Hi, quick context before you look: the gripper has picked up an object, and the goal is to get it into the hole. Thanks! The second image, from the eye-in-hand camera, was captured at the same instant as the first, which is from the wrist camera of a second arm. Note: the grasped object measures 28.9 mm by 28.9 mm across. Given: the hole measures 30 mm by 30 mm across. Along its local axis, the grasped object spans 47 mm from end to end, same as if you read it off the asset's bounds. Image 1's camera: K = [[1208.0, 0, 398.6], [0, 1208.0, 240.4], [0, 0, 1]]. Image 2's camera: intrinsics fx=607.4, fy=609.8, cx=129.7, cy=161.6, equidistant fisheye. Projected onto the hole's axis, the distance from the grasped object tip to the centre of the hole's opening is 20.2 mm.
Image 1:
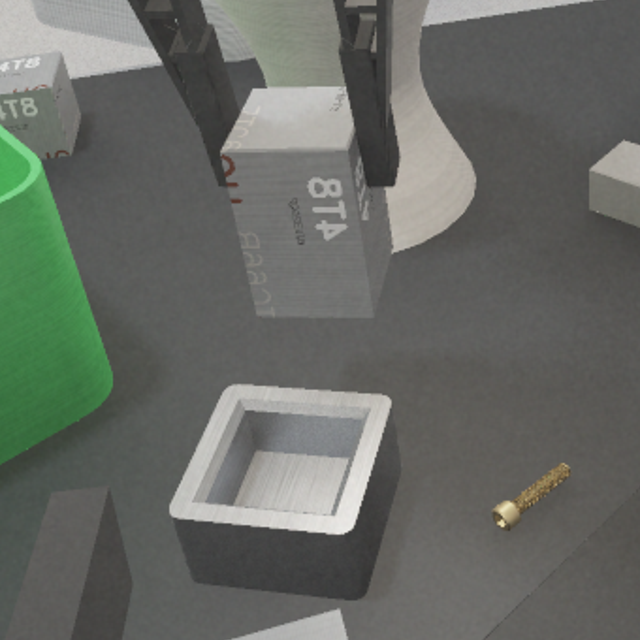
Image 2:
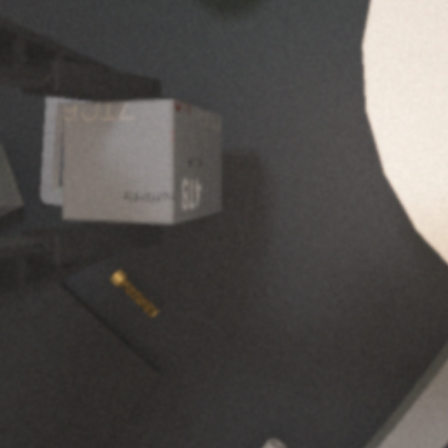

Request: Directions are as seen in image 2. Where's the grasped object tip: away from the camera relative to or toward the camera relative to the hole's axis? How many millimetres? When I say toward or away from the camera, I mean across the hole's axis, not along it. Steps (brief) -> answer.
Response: Image 2: tip at (176, 163), hole at (93, 149)
Image 1: tip at (327, 282), hole at (284, 453)
Let g be the gap along the axis, d the offset away from image 2's camera, and s the offset downward in image 2
s ≈ 3.5 mm
In image 2 it looks -26.0 mm out along the axis: 0.45 g + 0.89 d - 0.02 s = -26.0
In image 1 it looks 38.2 mm out along the axis: 0.71 g - 0.64 d - 0.31 s = 38.2
Solving: g = 20.0 mm, d = -39.2 mm
Answer: toward, 39.2 mm
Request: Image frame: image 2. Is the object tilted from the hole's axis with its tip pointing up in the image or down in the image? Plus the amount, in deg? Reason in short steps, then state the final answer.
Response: Tip at (176, 163)
30 mm back along its center line: (141, 162)
If it were straight, that would be at (139, 162)
The difference has a component of 0.4 px up in the image
At about 3.79 px/mm, that's 0.4 / 3.79 = 0.1 mm
Its back end leans asin(0.1 / 30) = 0° that way
Answer: 0 degrees
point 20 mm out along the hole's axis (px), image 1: (269, 391)
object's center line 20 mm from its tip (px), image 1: (315, 216)
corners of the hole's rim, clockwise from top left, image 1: (243, 404), (360, 413), (329, 508), (202, 496)
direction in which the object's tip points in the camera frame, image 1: [0.11, 0.81, 0.57]
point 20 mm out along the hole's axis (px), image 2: (66, 147)
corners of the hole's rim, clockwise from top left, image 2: (60, 107), (133, 109), (128, 193), (56, 186)
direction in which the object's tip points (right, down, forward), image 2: [0.38, 0.01, 0.93]
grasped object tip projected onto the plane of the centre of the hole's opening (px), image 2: (195, 164)
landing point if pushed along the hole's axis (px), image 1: (338, 343)
